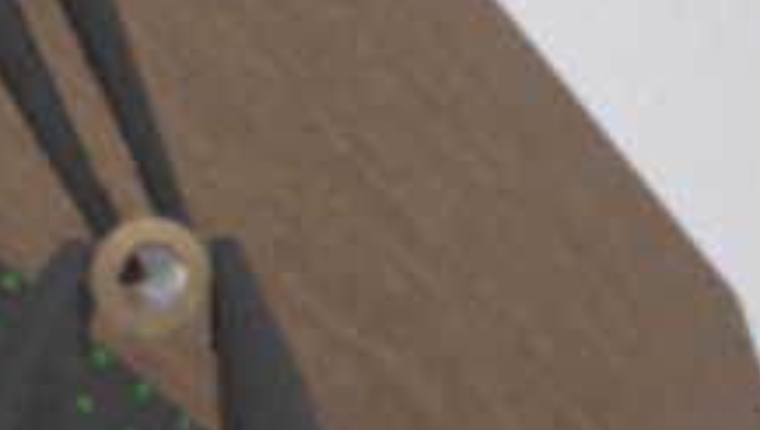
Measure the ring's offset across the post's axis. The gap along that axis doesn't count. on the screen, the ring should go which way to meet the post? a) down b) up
b
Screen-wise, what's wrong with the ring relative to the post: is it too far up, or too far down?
It's too far down on the screen.
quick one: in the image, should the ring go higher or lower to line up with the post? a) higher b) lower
a
